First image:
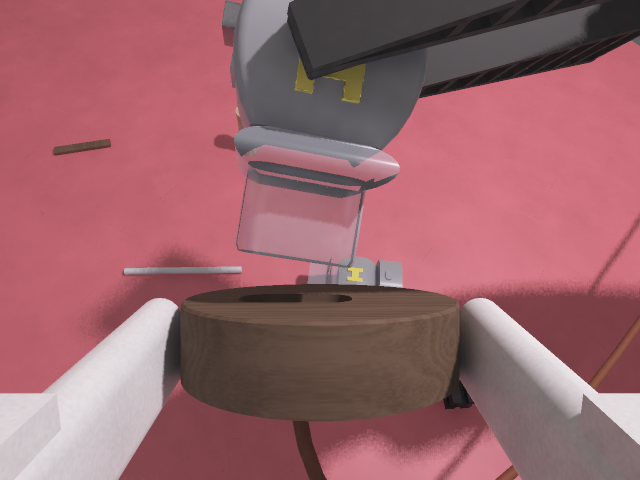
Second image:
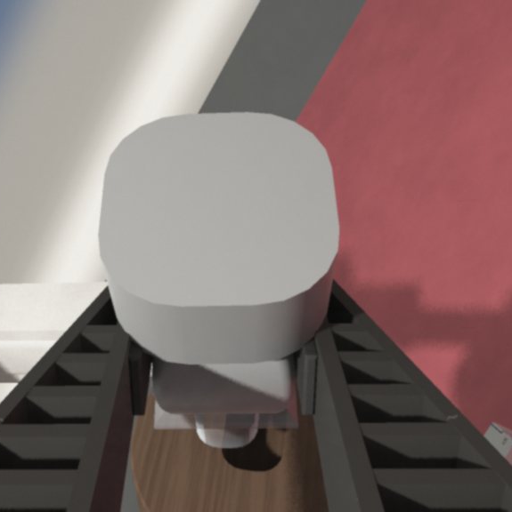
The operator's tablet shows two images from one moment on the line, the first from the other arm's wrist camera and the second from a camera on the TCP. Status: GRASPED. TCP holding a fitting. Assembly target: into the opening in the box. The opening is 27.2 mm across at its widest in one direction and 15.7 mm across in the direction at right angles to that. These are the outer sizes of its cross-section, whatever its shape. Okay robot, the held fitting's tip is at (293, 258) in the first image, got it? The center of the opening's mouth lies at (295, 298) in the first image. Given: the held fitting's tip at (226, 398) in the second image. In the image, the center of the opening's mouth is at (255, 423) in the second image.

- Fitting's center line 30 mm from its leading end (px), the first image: (315, 127)
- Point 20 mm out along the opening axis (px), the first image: (295, 215)
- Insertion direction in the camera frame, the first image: [0.00, 1.00, 0.00]
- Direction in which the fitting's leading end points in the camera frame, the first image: [-0.16, 0.99, 0.00]
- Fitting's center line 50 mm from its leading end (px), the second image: (221, 294)
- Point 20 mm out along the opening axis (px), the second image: (257, 379)
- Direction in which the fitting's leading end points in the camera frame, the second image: [0.05, 0.57, 0.82]
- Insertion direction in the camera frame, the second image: [0.03, 0.69, 0.72]
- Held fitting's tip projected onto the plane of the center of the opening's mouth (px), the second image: (226, 419)
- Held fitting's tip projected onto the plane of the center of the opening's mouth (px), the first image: (293, 302)

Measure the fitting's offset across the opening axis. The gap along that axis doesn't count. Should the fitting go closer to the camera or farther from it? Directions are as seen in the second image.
Closer

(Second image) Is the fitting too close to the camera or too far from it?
Too far

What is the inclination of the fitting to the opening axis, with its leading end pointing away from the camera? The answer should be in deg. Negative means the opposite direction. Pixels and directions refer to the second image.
9

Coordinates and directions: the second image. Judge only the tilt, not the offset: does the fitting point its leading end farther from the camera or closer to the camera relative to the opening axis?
Farther

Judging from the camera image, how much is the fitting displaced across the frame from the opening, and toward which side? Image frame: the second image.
8 mm toward the left

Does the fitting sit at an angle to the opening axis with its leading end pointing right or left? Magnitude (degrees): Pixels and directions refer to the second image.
Right, 1°

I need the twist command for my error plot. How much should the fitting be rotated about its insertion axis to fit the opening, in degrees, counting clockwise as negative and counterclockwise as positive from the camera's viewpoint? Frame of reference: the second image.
-9°

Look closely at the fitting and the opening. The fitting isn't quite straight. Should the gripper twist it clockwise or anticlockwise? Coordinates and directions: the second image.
clockwise

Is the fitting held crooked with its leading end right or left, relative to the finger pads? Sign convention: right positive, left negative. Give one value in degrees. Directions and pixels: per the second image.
1

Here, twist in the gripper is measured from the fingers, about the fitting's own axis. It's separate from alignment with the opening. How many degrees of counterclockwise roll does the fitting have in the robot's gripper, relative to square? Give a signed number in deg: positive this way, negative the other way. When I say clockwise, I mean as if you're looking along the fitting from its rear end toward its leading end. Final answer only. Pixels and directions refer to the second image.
0

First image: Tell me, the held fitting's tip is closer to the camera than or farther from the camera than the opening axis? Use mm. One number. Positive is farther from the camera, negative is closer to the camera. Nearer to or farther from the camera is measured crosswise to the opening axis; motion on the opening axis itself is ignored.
-8

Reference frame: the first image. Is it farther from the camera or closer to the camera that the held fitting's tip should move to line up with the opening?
Farther

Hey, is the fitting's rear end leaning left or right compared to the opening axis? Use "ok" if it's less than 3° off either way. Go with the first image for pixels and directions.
Right

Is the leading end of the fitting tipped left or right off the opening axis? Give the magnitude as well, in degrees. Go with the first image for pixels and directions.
Left, 9°
